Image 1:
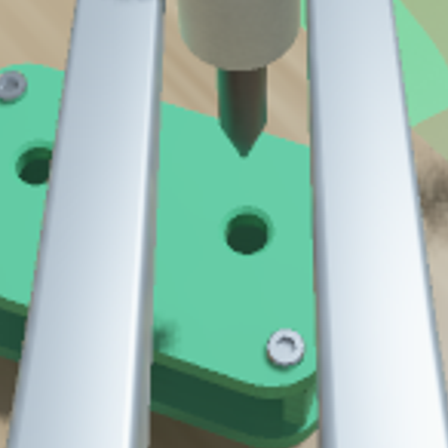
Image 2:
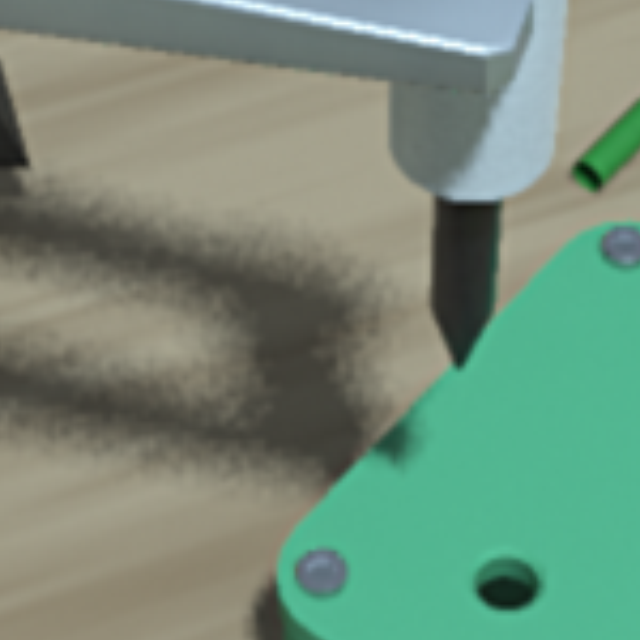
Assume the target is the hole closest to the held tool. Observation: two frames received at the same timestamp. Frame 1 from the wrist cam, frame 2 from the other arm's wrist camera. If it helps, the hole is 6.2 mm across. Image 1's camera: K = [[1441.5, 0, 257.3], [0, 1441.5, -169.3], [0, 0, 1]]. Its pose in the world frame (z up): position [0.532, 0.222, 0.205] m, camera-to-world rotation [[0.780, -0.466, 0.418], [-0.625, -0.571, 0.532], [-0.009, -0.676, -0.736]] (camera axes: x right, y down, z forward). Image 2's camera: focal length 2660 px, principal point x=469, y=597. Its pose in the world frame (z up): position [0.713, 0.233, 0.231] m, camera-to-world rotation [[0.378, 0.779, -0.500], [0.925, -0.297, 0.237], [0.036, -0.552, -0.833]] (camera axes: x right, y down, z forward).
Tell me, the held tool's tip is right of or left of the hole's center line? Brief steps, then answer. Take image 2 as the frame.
Tip at x=459, y=366, hole at x=506, y=579
Gap along the axis ≈ 30.3 mm
Pushed straight in, it lands at x=448, y=565
Its miss has a component of 59.2 px left
Scale that way ≈ 10.53 px/mm
Offset = 59.2 / 10.53 = 5.6 mm
Answer: Left
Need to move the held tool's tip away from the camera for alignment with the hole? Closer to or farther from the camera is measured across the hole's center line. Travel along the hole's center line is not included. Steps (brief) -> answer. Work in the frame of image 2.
Image 2: tip at x=459, y=366, hole at x=506, y=579
Image 1: tip at x=243, y=155, hole at x=246, y=231
Let g be the gap along the axis, d the offset away from image 2's camera, and s the offset to the right in image 2
s ≈ -5.6 mm
In image 2 it looks 17.8 mm out along the axis: 0.56 g + 0.83 d + 0.02 s = 17.8
In image 1 it looks 0.0 mm across the axis (right is positive): -0.98 d - 0.19 s = 0.0
Solving: g = 30.4 mm, d = 1.1 mm
Answer: No
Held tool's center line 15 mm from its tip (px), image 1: x=241, y=86
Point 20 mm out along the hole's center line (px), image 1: x=244, y=156
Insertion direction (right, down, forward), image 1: [0.01, 0.68, 0.74]
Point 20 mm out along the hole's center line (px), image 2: x=517, y=453
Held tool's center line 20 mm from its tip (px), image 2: x=467, y=209
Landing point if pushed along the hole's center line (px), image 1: x=247, y=270
